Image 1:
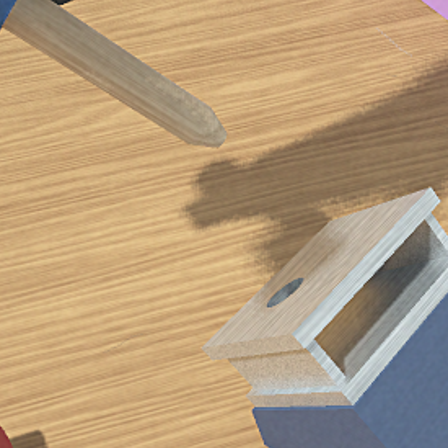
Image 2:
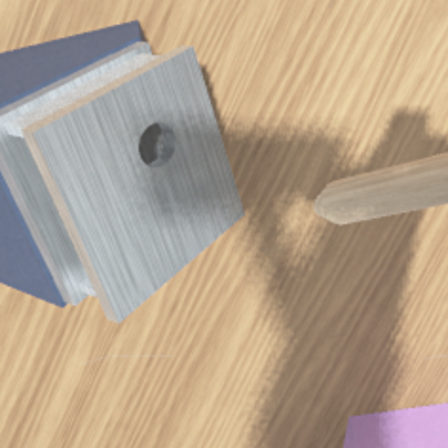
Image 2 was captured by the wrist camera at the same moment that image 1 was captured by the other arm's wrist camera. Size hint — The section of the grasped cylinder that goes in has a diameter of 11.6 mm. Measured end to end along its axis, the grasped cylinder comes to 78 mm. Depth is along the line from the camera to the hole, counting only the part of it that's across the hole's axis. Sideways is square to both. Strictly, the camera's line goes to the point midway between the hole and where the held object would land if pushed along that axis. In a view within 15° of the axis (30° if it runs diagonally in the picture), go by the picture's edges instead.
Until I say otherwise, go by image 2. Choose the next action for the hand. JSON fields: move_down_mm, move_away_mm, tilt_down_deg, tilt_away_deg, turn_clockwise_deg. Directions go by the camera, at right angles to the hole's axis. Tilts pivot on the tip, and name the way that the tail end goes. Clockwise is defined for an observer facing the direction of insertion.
{"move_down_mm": -7.5, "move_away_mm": -25.9, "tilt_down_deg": 17, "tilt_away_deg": 13, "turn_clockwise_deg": 0}
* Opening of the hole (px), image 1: x=285, y=292
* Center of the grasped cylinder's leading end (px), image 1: x=222, y=140
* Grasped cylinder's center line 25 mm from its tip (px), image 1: x=135, y=84
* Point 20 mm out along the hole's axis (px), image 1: x=234, y=232
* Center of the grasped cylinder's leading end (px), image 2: x=320, y=206
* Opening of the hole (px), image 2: x=157, y=144
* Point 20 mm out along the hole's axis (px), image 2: x=212, y=155
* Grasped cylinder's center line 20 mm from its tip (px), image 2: x=375, y=194
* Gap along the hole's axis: 37.3 mm
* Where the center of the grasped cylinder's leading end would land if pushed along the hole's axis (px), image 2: x=218, y=184
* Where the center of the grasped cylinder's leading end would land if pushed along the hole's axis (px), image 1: x=308, y=248
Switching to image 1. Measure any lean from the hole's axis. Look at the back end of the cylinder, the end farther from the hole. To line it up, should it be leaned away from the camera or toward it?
Away
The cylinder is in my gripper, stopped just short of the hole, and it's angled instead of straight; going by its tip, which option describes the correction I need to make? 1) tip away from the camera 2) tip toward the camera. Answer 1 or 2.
2
